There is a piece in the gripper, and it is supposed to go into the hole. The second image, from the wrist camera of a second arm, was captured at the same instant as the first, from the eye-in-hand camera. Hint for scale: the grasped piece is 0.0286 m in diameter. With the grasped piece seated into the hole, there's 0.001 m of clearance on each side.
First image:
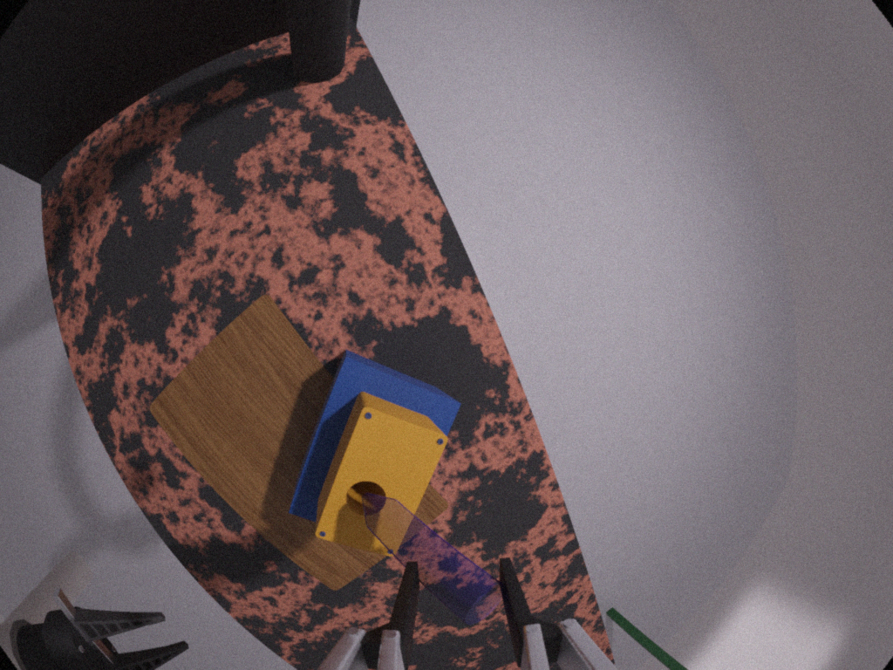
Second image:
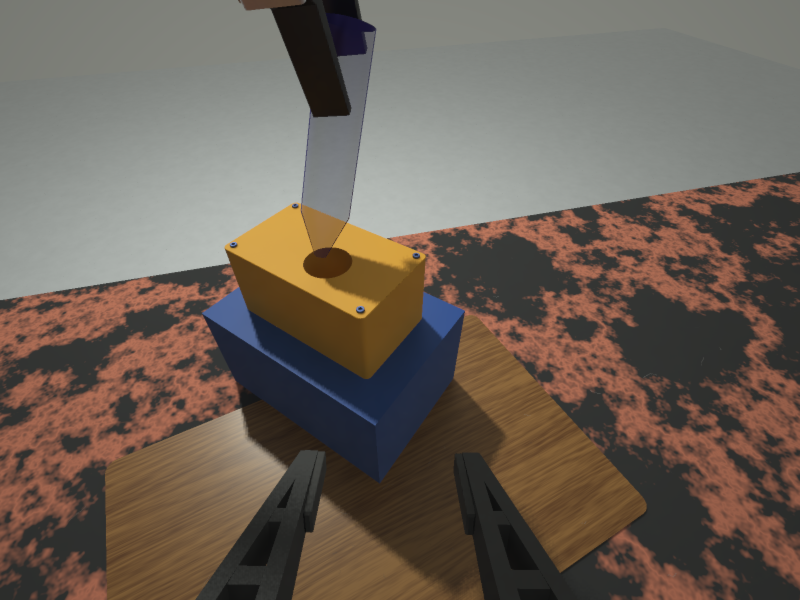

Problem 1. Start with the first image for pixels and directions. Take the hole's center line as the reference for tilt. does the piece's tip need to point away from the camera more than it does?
yes
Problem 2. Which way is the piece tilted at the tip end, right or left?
Left
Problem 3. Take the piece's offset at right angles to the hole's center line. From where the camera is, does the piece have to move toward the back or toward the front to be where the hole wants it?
back
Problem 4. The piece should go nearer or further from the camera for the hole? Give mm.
Further, 4.1 mm.
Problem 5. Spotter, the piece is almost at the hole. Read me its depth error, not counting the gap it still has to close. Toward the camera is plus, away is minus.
+4.1 mm
